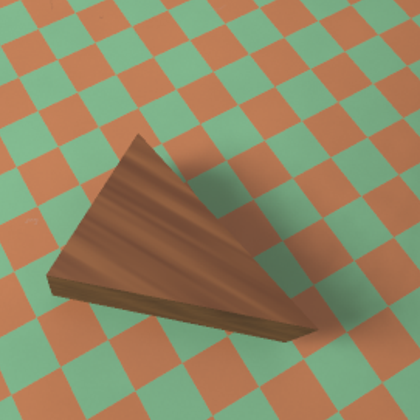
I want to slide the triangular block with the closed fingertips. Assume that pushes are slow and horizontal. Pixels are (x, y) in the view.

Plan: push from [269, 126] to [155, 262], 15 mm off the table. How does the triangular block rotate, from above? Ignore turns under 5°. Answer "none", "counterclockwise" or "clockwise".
none
